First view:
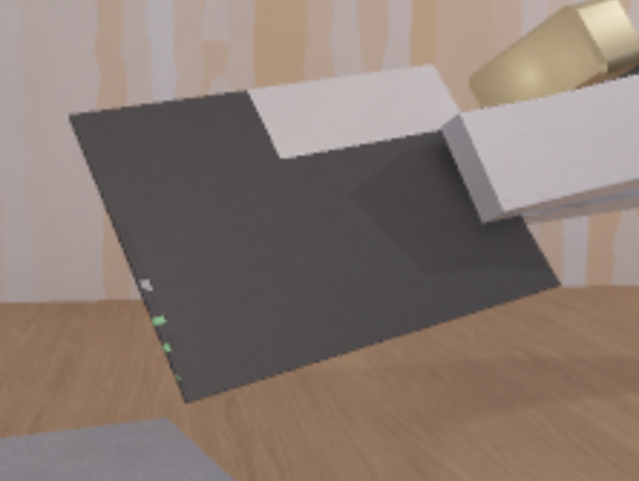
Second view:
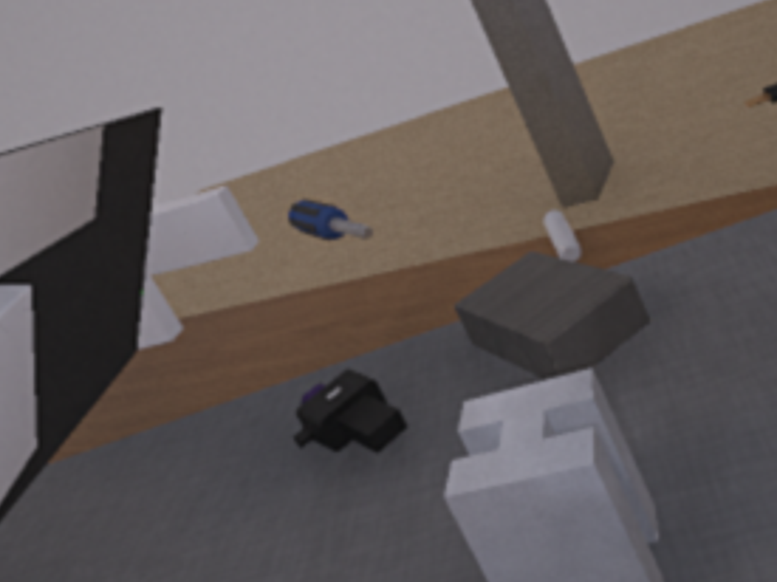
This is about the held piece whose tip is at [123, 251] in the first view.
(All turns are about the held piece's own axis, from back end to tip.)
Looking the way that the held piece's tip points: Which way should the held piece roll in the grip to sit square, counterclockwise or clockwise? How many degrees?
6.1 deg counterclockwise
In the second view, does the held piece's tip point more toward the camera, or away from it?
away
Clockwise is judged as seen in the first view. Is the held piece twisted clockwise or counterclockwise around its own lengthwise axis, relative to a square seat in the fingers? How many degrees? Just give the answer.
6.1 deg counterclockwise
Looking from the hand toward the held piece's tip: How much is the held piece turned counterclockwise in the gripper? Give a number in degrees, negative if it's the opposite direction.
-6.1
